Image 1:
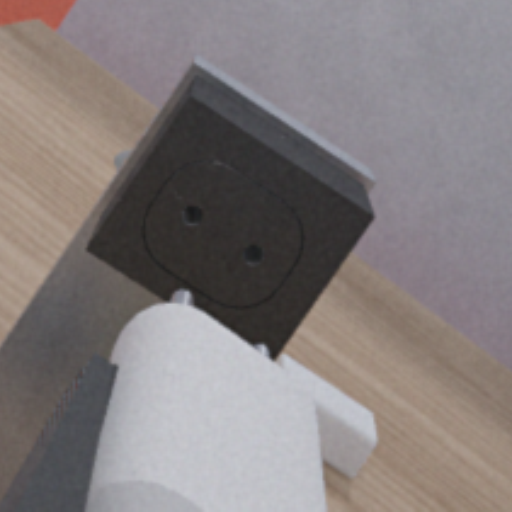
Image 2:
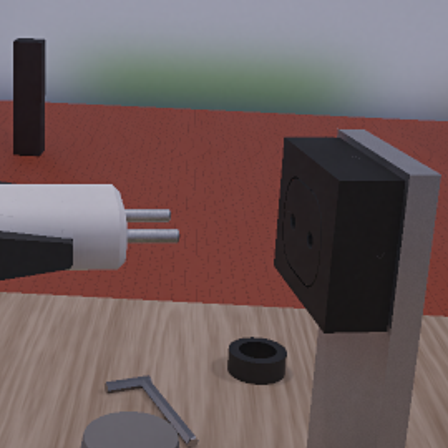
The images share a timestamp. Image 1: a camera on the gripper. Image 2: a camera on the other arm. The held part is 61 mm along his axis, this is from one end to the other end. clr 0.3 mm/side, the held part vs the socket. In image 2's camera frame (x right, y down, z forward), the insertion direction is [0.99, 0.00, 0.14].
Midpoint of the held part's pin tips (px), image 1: (220, 326)
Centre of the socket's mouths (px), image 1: (223, 235)
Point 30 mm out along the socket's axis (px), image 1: (217, 299)
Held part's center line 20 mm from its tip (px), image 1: (214, 392)
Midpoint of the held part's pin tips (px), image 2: (174, 225)
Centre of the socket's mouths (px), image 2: (301, 230)
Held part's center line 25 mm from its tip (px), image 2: (98, 225)
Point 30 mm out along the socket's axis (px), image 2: (213, 231)
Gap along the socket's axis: 43.2 mm
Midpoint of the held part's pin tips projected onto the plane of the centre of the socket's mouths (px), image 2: (301, 224)
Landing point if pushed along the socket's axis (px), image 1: (227, 228)

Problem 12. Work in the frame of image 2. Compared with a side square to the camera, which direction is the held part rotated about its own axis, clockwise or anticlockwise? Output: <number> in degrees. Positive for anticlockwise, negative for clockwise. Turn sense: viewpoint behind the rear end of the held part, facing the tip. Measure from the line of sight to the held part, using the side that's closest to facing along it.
-21

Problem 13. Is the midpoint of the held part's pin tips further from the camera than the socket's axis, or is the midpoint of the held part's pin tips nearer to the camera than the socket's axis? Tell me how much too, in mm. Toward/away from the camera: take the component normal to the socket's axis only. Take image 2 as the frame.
0.7 mm nearer

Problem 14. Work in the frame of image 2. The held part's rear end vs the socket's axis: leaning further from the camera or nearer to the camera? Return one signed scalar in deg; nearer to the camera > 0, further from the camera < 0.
-1

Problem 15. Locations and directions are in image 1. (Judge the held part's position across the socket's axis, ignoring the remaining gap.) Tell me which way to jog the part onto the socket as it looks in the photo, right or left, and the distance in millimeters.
Left, 1.0 millimeters

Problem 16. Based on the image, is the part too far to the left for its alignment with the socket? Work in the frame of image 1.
No
